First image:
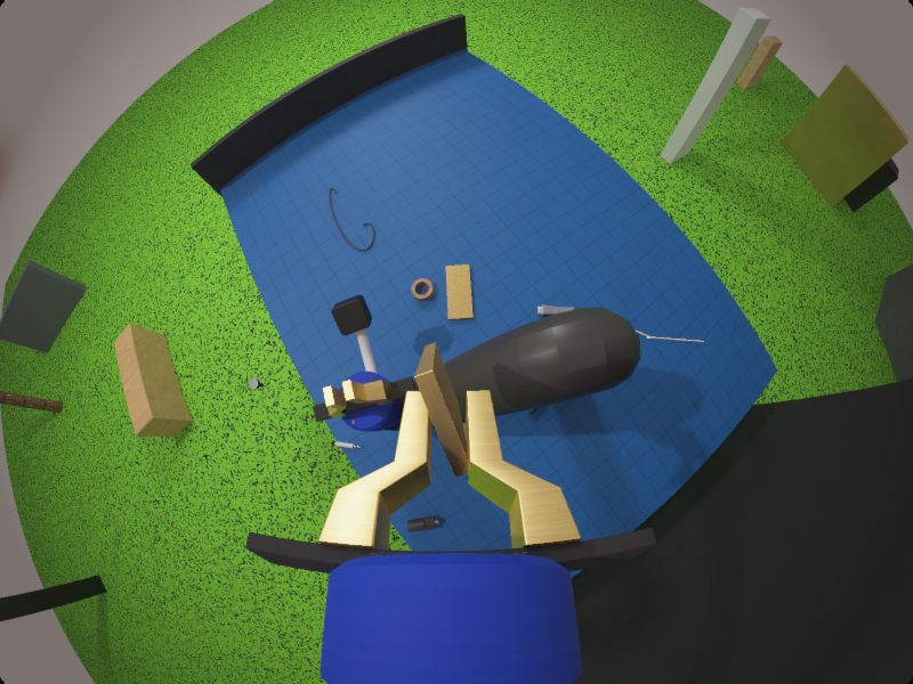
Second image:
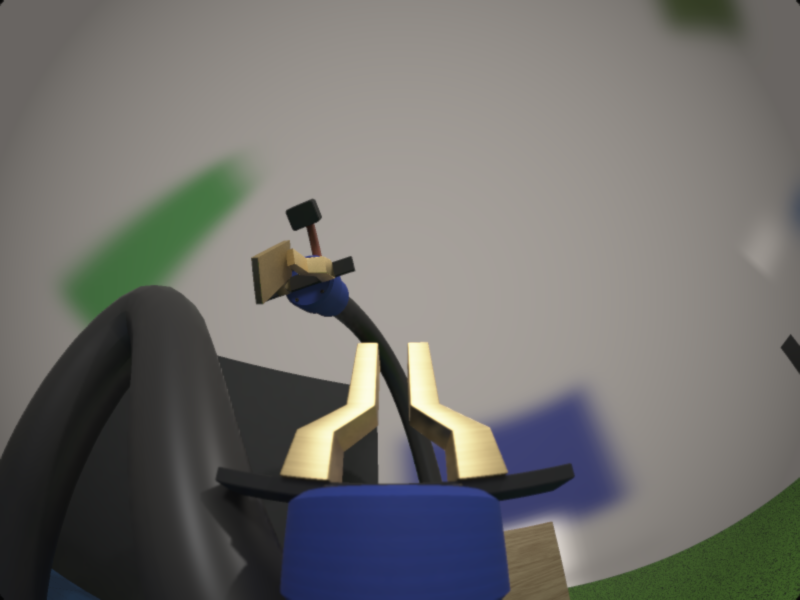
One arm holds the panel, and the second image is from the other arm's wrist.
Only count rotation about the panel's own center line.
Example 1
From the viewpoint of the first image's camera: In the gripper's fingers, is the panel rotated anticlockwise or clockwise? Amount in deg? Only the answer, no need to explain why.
19° anticlockwise

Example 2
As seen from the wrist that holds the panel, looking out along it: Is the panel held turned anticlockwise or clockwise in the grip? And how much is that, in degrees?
19° anticlockwise
